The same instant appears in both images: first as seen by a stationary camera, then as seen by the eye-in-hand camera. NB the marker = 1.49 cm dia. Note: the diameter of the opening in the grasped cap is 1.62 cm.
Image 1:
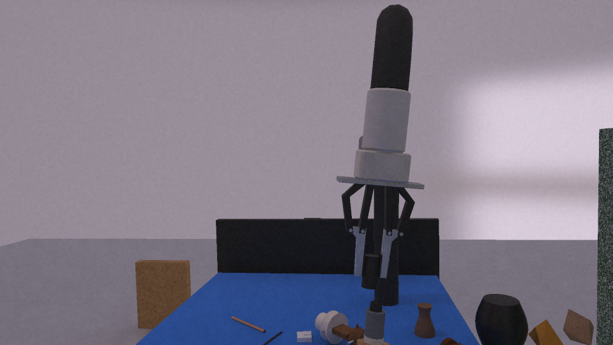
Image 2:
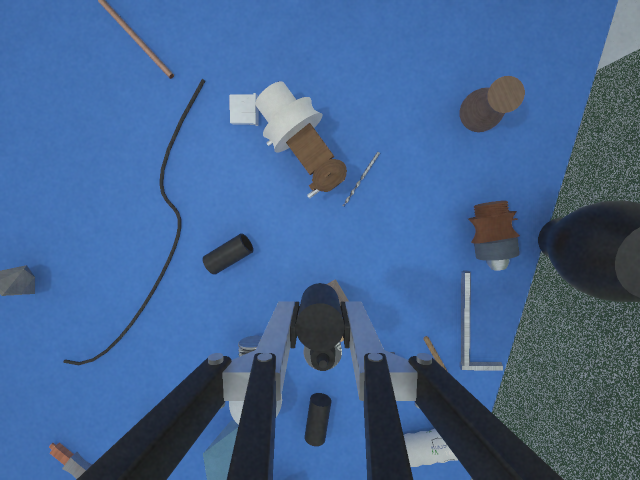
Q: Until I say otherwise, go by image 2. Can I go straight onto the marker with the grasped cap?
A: Not yet. Move the grasped cap 1.2 mm right and 34.9 mm to the far side. Then guide it straight on.
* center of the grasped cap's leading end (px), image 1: x=369, y=287
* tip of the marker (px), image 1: x=376, y=297
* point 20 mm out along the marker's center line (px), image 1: x=378, y=280
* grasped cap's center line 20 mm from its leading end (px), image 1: x=370, y=271
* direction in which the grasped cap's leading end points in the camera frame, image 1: [-0.08, 1.00, -0.03]
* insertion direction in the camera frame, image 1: [-0.08, 1.00, -0.03]
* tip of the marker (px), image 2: x=323, y=364
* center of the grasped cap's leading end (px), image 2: x=319, y=301
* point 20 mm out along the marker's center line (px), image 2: x=323, y=383
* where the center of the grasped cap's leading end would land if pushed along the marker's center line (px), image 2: x=319, y=300
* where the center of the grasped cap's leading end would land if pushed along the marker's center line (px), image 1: x=368, y=289

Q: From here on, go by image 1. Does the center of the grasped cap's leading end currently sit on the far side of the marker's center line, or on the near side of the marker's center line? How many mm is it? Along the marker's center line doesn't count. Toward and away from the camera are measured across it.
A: 33.4 mm to the far side

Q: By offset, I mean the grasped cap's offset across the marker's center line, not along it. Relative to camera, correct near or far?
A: Near

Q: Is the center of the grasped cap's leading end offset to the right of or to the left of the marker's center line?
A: left
